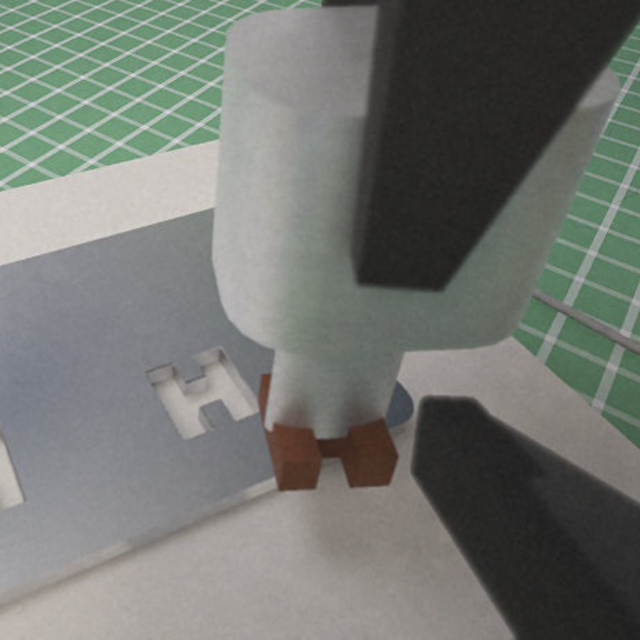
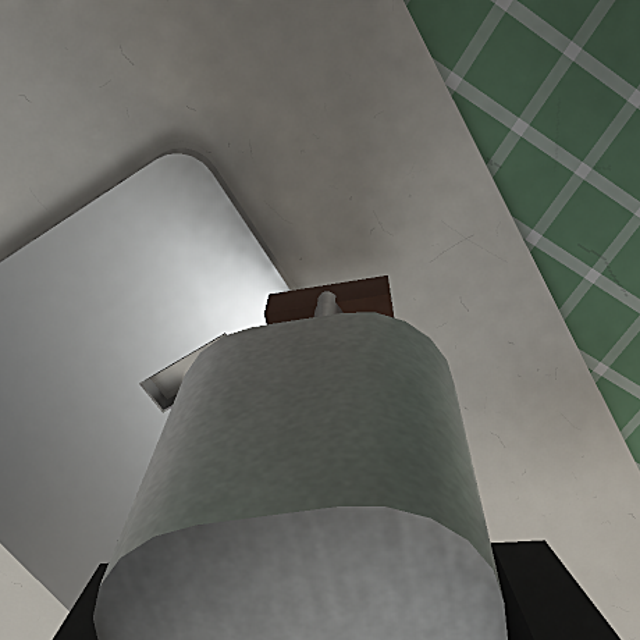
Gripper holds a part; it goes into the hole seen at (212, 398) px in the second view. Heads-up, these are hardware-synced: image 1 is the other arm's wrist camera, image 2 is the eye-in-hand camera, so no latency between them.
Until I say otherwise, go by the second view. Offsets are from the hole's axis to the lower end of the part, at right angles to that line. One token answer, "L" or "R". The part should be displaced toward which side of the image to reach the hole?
L
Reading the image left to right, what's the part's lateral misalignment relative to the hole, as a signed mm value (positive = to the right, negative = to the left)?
+24 mm
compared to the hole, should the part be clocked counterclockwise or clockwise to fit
counterclockwise
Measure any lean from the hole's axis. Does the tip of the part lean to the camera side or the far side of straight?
It leans to the camera side, by 2°.
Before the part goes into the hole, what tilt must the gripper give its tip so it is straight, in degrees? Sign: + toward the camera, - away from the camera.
-2°
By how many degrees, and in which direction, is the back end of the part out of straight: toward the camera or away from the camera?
2°, away from the camera
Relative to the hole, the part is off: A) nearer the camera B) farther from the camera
A
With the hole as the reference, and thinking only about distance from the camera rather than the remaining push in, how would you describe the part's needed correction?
Further from the camera
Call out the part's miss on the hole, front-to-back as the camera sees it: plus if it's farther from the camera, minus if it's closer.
-28 mm
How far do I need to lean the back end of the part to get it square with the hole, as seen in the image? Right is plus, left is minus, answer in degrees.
2°
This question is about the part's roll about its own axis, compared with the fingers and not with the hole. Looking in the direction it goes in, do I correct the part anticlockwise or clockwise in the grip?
clockwise
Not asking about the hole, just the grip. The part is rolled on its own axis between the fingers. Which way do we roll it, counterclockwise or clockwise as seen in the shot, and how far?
Clockwise, 8°
